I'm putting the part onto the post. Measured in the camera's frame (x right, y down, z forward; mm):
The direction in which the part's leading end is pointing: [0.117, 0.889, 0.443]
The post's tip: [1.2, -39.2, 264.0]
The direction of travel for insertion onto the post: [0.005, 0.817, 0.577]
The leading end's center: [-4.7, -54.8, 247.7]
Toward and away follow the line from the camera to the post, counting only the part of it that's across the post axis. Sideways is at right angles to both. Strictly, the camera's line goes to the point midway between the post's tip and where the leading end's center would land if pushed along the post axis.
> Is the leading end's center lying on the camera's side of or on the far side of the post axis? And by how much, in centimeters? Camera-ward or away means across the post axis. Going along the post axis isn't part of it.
Camera's side, 0.4 cm
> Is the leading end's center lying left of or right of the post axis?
Left
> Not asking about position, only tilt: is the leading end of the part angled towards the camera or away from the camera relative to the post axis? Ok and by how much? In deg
Towards, 9°
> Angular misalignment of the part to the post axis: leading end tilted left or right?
Right
